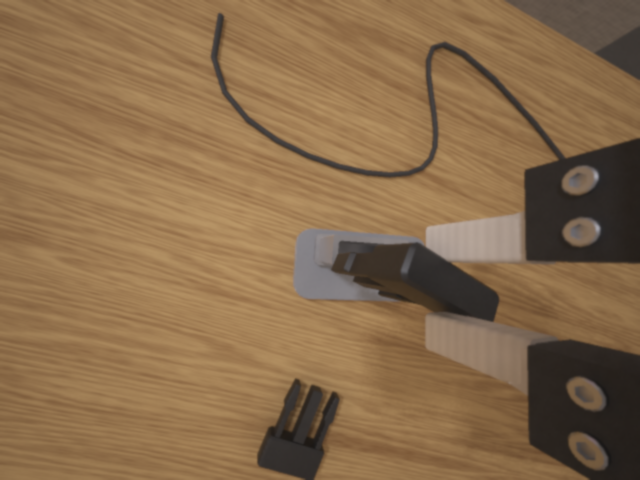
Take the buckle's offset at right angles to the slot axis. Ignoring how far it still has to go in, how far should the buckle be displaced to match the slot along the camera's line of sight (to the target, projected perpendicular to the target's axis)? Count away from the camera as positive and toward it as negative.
+6.7 mm
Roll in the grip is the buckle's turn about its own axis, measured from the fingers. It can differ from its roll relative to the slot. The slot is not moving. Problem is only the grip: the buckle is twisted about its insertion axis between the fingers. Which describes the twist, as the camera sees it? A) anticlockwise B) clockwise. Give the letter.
B
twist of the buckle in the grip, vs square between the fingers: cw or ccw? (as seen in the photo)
cw
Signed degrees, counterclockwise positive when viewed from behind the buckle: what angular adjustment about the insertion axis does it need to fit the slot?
+22.3
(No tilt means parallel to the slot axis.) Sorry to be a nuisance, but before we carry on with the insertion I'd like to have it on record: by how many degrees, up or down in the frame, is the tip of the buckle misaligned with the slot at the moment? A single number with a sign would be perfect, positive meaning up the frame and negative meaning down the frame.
-3.5°
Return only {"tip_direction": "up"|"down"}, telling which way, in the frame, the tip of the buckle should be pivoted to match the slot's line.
{"tip_direction": "up"}
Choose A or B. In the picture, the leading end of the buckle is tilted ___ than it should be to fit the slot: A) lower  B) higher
A
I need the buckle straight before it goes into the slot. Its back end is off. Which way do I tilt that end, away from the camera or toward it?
Toward the camera.
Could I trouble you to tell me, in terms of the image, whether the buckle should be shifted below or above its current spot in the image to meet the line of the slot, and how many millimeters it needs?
Above, 10.8 mm
